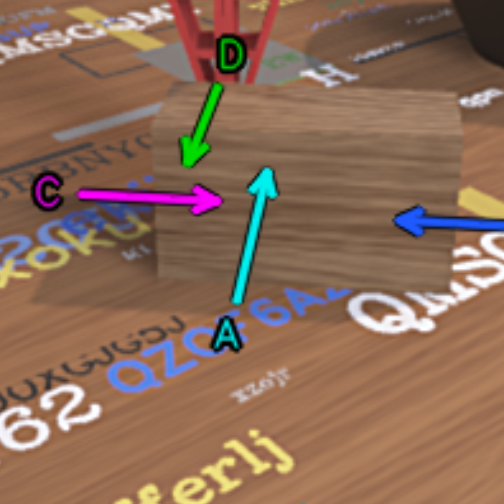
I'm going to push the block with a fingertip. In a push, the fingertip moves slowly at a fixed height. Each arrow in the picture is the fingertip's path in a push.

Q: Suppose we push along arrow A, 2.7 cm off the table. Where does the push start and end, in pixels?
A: From (237, 300) to (267, 172)

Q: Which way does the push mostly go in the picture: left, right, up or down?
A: up

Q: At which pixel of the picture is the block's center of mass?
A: (307, 184)

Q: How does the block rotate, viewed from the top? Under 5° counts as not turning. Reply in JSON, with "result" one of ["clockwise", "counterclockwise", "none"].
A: {"result": "clockwise"}
